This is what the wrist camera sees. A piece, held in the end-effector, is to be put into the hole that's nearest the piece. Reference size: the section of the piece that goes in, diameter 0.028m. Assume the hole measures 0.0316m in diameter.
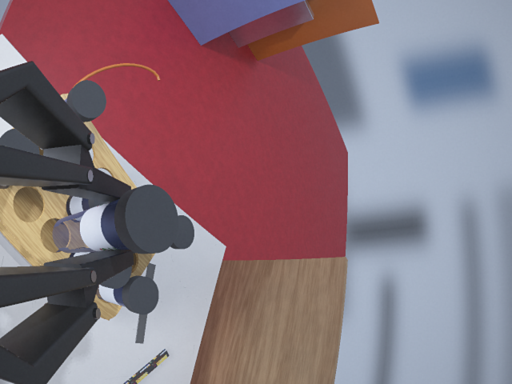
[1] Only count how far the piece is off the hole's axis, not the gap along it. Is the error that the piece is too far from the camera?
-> No
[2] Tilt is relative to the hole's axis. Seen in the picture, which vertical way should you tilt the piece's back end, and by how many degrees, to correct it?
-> Down, 3°
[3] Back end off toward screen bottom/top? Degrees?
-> Toward screen top, 3°
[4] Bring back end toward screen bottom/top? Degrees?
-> Toward screen bottom, 3°
